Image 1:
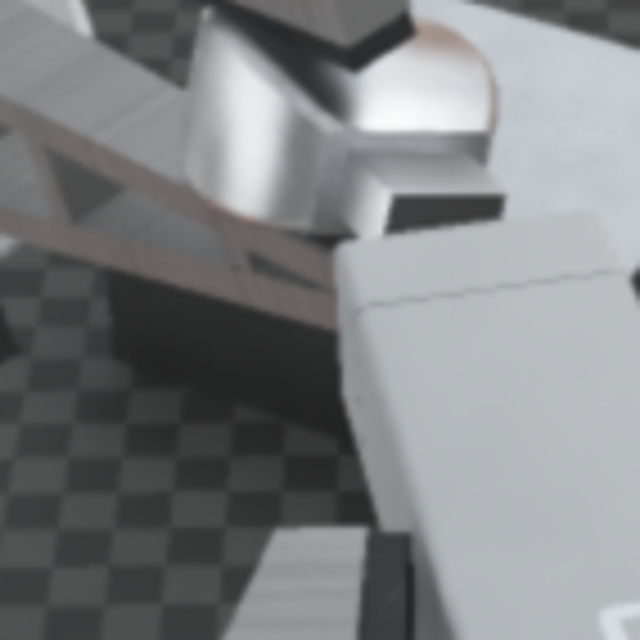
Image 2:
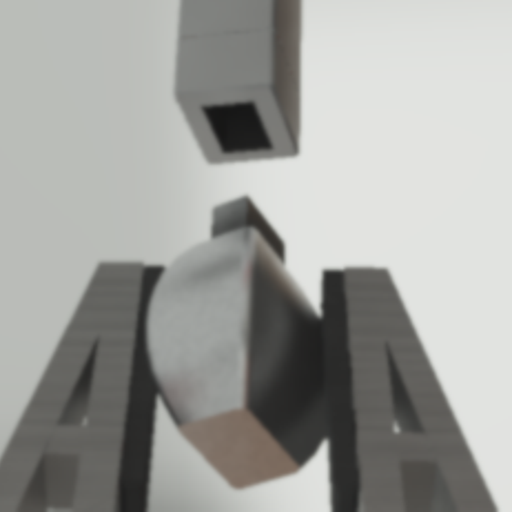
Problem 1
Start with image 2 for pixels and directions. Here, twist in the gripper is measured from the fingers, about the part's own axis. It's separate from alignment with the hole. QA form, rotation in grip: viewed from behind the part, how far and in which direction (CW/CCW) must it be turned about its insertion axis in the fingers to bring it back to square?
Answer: 30° CW
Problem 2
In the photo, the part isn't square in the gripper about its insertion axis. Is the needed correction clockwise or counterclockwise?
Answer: Clockwise
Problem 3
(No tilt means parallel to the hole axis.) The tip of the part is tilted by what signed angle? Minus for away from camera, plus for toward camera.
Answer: -14°
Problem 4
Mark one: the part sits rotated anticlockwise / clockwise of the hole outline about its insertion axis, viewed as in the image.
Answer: anticlockwise
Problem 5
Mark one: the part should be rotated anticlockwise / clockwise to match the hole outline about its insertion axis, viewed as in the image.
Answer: clockwise
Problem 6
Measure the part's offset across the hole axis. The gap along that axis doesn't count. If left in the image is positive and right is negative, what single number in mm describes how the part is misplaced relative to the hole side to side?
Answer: -1.6 mm
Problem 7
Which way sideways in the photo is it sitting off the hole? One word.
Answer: right
